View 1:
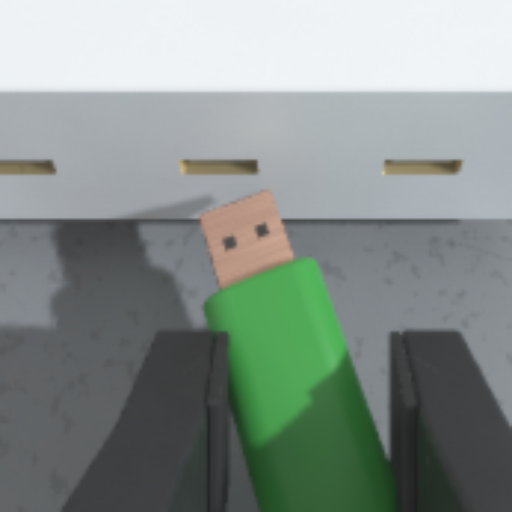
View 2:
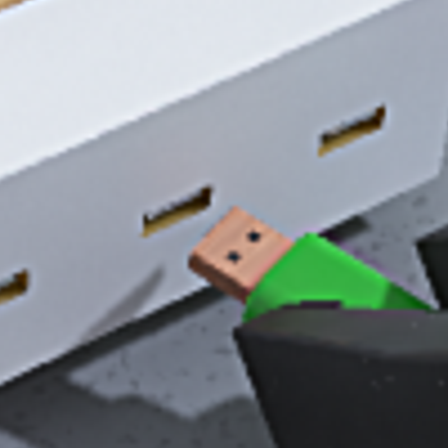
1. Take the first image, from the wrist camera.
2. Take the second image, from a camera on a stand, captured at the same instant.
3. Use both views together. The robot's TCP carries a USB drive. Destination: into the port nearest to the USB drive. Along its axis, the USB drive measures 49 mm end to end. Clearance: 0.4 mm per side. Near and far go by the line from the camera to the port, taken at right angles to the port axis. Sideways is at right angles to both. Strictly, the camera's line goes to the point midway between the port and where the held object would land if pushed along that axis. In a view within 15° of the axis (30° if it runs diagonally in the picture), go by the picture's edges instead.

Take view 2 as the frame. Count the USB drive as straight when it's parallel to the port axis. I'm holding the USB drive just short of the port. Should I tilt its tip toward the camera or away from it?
Away from the camera.

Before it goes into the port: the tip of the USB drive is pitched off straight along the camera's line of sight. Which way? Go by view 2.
Toward the lens

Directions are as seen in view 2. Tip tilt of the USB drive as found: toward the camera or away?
As found, the tip is tilted 16° toward the camera.

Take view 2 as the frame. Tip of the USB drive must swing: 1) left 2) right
2

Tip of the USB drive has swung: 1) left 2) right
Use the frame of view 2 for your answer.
1

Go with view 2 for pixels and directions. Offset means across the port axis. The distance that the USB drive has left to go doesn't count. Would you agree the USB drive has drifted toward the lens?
No

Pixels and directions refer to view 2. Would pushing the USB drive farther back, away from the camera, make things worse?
Yes

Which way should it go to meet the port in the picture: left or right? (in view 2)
Left

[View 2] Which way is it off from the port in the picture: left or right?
Right

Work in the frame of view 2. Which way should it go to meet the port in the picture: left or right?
Left
